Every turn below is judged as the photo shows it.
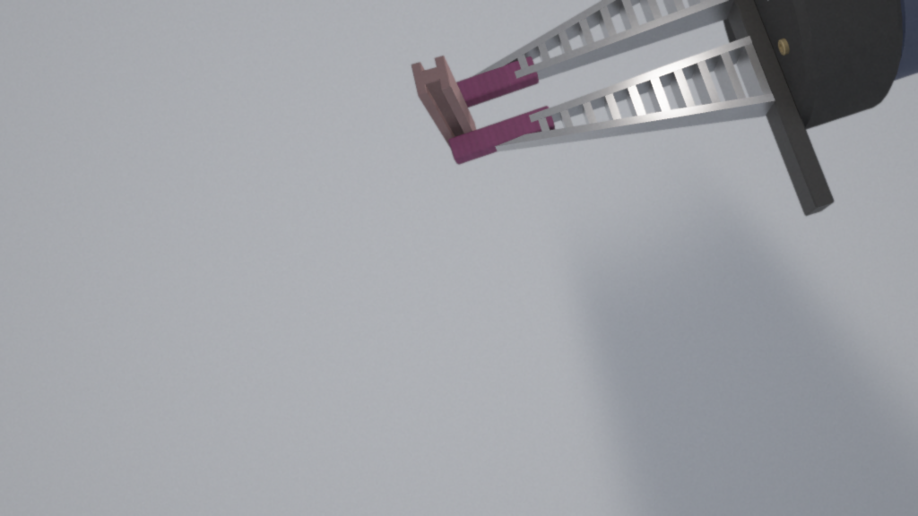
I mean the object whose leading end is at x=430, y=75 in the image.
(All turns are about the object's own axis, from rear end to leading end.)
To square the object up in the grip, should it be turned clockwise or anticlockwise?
Anticlockwise
